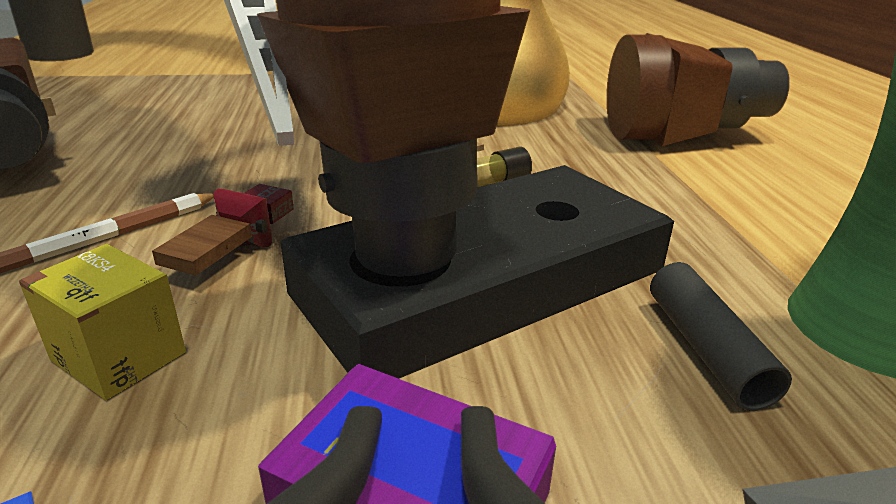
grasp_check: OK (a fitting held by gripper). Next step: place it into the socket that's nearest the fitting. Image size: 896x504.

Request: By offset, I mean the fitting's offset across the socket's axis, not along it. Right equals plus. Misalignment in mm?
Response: 2.0 mm
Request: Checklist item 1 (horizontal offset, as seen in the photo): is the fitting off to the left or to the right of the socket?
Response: Right
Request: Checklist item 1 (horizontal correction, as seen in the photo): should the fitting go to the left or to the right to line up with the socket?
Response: Left
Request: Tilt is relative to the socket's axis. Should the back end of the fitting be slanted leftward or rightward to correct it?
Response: It should be slanted rightward.
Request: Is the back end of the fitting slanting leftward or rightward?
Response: It slants leftward.
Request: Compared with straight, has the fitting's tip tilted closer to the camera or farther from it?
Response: Closer to the camera.
